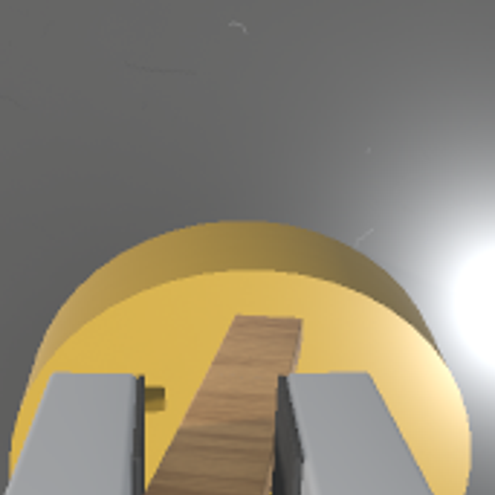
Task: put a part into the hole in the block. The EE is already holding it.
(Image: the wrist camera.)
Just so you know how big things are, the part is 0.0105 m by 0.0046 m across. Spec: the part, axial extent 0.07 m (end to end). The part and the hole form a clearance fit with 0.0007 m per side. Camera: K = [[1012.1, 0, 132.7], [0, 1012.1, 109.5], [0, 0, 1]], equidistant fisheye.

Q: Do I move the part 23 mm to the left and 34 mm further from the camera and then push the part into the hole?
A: Not yet. Swing the part's rear end 9° to the right and 11° further from the camera, pivoting on its tip. Turn it 4° anticlockwise, as seen from its rear end. Then make that move, and guide it straight in.
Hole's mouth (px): [136, 399]
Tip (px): [268, 330]
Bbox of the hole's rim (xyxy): [105, 385, 166, 413]
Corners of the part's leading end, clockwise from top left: [234, 313], [303, 317], [301, 346], [233, 342]
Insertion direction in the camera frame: [0.05, -0.23, 0.97]
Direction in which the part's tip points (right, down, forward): [0.21, -0.04, 0.98]
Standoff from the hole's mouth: 39 mm
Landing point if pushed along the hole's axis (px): [253, 240]
